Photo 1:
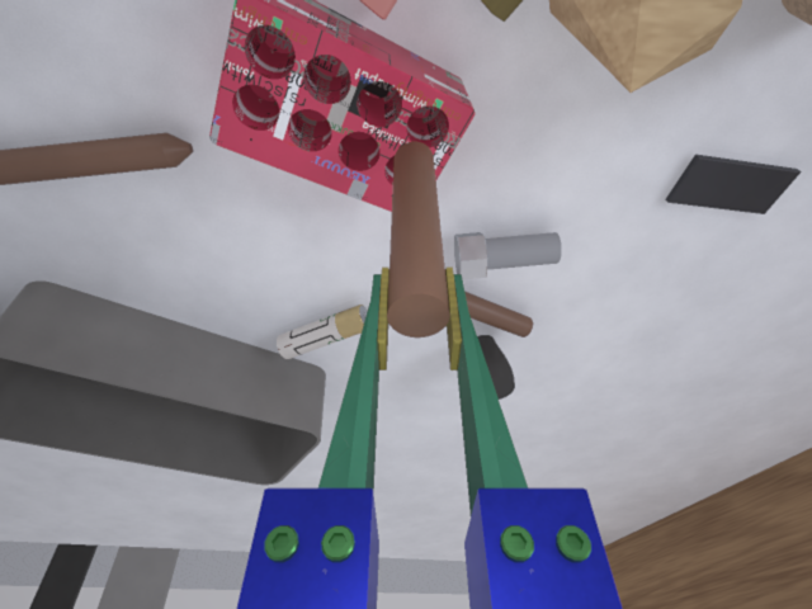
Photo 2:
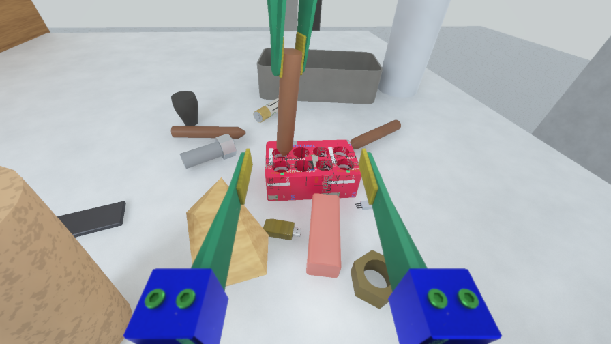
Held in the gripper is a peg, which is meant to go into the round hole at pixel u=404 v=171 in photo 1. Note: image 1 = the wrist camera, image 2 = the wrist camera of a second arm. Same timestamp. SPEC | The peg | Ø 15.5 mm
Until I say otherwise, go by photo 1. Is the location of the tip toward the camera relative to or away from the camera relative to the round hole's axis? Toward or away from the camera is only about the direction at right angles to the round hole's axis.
toward
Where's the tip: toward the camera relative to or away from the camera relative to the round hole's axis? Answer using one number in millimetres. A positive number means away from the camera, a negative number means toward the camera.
-12.8
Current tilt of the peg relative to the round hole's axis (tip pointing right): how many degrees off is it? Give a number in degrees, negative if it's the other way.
3
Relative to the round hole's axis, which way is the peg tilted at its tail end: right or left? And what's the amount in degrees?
left, 3°
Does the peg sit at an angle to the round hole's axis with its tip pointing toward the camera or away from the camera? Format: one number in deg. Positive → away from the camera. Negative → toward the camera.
2
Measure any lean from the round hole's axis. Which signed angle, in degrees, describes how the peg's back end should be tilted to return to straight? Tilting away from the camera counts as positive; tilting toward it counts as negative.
+2°
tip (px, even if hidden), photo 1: (413, 150)
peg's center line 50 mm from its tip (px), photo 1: (415, 218)
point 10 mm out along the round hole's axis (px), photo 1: (406, 183)
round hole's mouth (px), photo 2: (280, 152)
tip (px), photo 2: (283, 154)
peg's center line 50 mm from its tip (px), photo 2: (287, 108)
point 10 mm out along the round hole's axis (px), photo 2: (280, 145)
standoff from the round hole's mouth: 8.0 mm
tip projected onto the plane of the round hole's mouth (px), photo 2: (284, 161)
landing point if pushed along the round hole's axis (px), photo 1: (412, 141)
